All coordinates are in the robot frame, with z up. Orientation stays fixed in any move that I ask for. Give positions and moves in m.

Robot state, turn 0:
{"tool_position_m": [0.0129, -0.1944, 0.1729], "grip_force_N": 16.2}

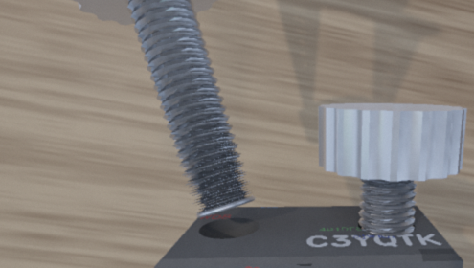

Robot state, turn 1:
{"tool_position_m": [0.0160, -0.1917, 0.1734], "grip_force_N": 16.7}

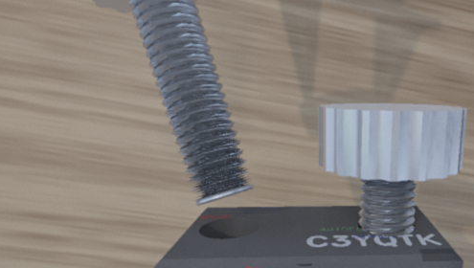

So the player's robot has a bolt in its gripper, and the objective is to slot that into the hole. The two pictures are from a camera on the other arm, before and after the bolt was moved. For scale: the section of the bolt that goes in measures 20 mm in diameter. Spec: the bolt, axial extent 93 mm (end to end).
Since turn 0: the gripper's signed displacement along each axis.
[0.0031, 0.0027, 0.0005]
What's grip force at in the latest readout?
16.7 N
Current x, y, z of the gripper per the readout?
[0.0160, -0.1917, 0.1734]
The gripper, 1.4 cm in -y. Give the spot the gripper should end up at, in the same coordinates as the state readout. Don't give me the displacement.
[0.0160, -0.2057, 0.1734]
